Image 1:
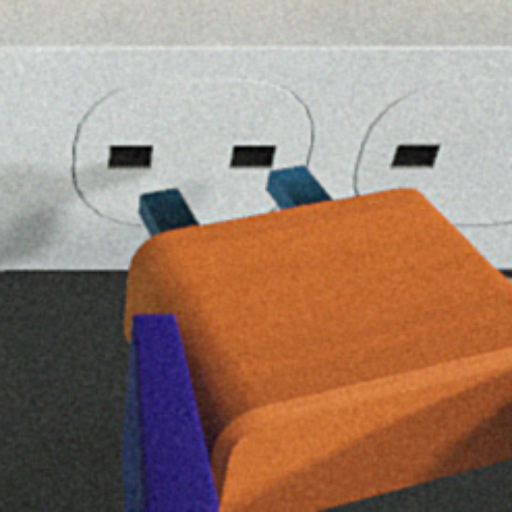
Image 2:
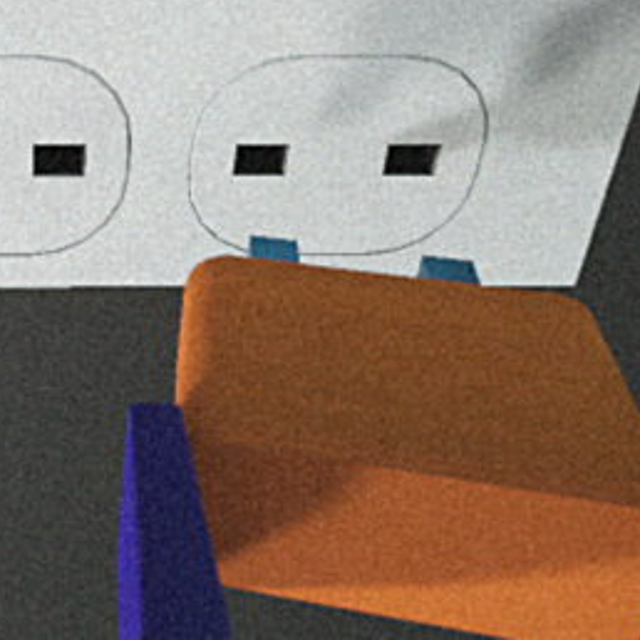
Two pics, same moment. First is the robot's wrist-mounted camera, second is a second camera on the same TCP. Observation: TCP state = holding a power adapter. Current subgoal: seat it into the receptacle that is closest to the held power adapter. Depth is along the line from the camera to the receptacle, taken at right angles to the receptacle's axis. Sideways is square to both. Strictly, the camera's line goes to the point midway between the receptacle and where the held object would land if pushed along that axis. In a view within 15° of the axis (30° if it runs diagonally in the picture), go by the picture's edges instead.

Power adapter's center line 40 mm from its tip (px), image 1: (370, 407)
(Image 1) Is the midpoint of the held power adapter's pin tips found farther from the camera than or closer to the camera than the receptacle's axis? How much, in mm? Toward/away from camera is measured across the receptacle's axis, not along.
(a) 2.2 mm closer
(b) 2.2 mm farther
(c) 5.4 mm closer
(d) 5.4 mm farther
c
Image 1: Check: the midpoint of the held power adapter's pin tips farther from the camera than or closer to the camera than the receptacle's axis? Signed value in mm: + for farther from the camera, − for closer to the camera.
-5.4
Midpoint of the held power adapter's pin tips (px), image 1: (220, 186)
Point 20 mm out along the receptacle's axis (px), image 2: (388, 244)
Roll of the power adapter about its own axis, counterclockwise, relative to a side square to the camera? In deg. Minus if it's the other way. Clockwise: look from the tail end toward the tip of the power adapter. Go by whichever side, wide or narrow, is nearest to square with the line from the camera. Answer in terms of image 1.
-31
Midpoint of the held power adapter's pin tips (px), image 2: (356, 256)
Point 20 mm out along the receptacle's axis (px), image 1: (216, 239)
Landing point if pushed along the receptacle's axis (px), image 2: (322, 195)
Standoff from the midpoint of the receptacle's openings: 14.5 mm
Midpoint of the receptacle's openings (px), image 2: (336, 160)
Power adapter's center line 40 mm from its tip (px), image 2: (403, 506)
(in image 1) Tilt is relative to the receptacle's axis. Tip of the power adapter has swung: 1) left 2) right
1
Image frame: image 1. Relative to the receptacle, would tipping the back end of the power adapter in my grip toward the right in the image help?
No
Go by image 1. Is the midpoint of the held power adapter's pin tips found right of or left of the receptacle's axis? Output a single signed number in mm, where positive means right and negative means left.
3.2
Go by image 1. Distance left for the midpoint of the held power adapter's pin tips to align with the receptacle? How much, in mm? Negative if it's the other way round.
3.2
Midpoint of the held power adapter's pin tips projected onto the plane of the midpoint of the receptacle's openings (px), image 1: (202, 129)
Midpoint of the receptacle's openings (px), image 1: (191, 157)
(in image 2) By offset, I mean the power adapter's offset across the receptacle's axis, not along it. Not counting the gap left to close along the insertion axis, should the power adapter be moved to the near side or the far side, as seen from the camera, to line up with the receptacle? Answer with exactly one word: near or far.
near
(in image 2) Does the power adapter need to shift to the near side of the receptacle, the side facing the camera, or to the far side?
near
